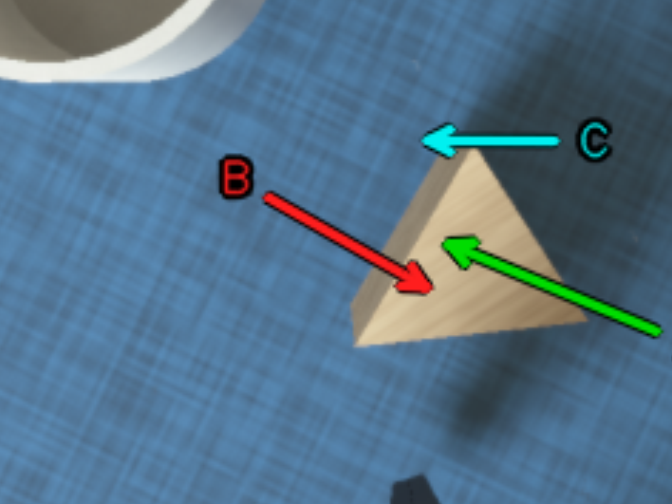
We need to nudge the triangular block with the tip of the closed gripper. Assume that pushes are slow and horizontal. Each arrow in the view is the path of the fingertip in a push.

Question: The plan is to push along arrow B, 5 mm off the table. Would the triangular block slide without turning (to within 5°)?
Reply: No
